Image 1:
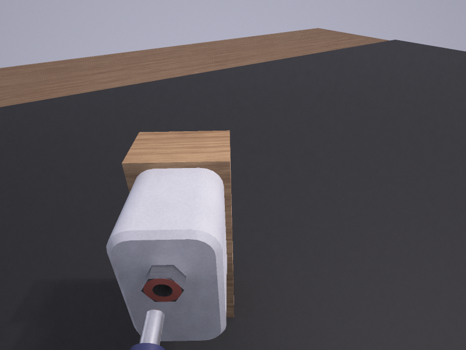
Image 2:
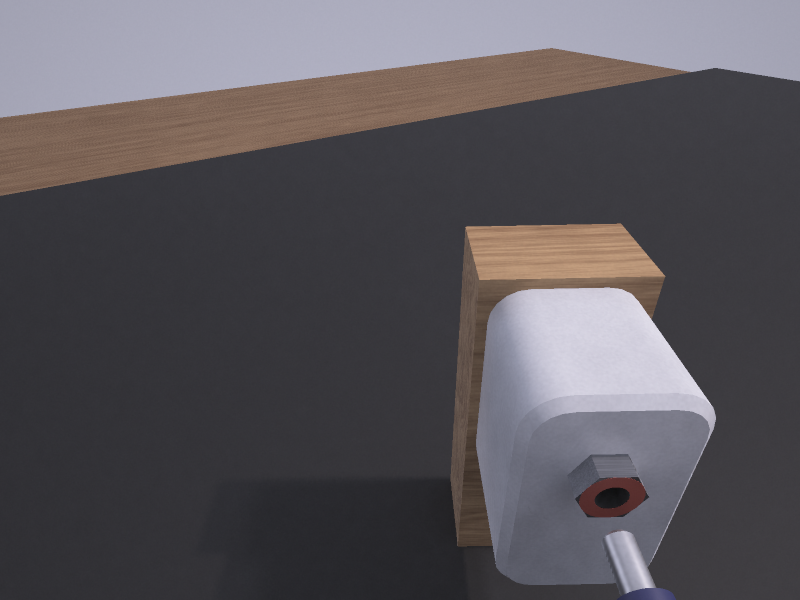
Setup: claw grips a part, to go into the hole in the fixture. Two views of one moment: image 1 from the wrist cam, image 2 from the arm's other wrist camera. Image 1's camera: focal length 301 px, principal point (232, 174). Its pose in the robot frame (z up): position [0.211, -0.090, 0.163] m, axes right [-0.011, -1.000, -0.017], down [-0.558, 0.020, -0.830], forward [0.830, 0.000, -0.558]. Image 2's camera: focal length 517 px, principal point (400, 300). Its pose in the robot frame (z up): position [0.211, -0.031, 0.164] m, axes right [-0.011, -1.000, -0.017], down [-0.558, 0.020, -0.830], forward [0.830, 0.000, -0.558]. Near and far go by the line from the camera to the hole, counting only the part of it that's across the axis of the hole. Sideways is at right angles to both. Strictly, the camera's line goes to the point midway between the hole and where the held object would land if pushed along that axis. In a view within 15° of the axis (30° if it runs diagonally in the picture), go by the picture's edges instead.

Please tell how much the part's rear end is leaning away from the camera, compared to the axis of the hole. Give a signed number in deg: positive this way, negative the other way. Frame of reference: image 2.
1
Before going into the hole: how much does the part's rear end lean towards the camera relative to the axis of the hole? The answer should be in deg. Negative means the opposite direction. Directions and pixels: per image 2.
-1
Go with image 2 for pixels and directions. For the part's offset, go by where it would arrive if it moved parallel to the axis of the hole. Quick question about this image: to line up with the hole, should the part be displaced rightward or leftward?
It should be displaced rightward.
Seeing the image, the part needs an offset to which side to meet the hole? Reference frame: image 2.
The right
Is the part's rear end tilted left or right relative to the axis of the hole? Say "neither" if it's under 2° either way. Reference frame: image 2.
neither
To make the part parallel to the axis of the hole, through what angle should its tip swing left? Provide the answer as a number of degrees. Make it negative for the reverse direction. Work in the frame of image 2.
-1
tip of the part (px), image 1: (155, 312)
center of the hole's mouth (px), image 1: (162, 290)
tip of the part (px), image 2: (616, 535)
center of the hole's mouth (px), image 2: (612, 498)
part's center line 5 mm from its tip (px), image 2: (627, 564)
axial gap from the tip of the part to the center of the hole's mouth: 6.2 mm
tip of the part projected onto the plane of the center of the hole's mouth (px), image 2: (603, 503)
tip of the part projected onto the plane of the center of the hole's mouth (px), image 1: (159, 293)
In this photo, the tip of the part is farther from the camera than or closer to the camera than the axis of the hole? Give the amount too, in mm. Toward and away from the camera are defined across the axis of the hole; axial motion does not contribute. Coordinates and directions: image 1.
1.9 mm farther
